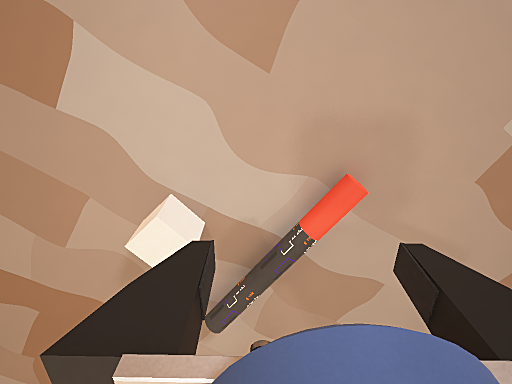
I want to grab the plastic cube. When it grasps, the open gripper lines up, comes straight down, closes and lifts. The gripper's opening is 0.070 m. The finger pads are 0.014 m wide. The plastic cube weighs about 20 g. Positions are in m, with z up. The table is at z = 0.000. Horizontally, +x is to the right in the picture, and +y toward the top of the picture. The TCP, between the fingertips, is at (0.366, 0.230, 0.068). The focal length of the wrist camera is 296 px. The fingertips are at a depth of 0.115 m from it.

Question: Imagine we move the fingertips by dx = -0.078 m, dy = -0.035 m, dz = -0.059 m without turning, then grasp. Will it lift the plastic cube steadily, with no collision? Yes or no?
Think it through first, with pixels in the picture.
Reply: Open fingertips: (106, 241) and (219, 242)
Their height above the table: 0.009 m
Way in: clear.
The fingers overlap it by 0.019 m from their tips.
They meet a corner or a slope.
That's too steep for friction to hold.
Answer: No

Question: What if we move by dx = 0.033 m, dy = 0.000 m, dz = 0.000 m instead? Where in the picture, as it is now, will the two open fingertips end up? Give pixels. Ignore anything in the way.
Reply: (298, 255) and (481, 257)

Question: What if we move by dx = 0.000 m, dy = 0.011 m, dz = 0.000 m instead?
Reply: (213, 230) and (402, 232)

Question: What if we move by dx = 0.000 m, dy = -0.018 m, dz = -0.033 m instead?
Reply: (225, 245) and (362, 246)

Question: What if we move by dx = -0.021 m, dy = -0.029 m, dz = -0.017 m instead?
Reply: (179, 282) and (325, 284)

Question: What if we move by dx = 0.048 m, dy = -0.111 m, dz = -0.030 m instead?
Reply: (306, 371) and (418, 373)

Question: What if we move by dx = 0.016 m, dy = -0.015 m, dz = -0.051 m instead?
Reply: (256, 221) and (380, 223)
